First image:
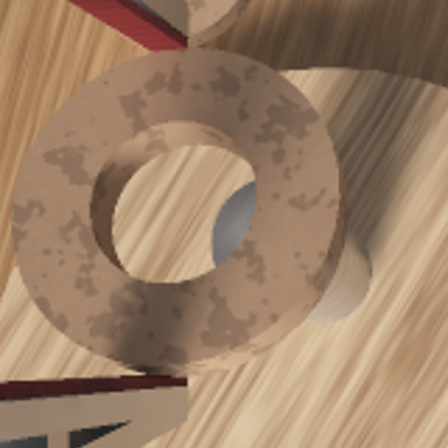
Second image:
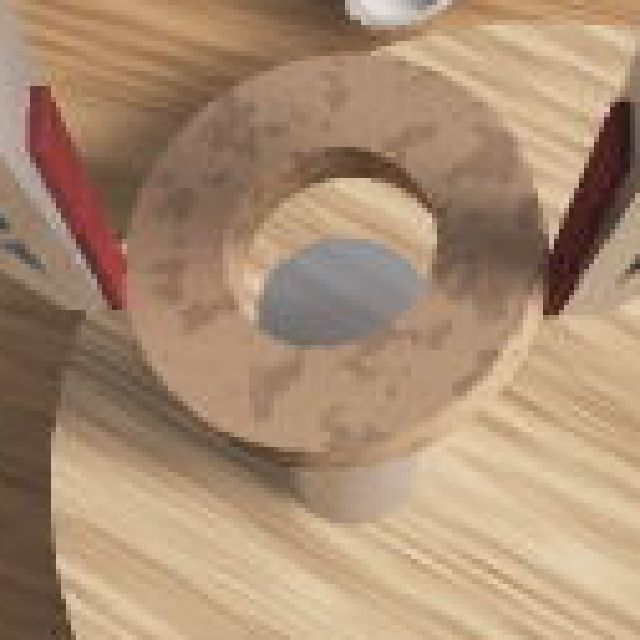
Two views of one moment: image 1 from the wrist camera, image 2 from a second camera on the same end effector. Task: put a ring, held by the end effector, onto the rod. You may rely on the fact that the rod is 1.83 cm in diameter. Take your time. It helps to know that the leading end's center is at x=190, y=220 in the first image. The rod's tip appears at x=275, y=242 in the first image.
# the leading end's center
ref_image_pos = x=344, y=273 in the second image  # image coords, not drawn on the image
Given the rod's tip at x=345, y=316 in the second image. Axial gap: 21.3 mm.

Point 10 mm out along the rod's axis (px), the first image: x=260, y=231
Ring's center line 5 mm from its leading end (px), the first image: x=175, y=204
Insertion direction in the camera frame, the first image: [0.08, 0.04, 1.00]
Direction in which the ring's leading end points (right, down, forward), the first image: [0.13, 0.24, 0.96]
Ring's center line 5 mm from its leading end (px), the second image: x=331, y=251
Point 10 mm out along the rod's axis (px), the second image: x=343, y=272
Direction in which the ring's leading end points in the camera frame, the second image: [0.18, 0.26, 0.95]
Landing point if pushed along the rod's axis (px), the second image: x=348, y=366
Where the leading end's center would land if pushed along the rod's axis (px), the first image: x=235, y=244
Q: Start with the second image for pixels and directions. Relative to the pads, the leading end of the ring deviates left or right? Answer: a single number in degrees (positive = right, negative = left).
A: 13
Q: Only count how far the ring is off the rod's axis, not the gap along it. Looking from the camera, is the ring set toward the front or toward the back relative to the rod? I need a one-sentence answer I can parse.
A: It is set toward the front.
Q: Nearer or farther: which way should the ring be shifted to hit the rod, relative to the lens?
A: Farther
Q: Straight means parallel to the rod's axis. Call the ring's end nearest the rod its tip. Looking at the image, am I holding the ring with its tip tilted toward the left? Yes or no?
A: No
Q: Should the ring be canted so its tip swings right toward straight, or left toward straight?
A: Left
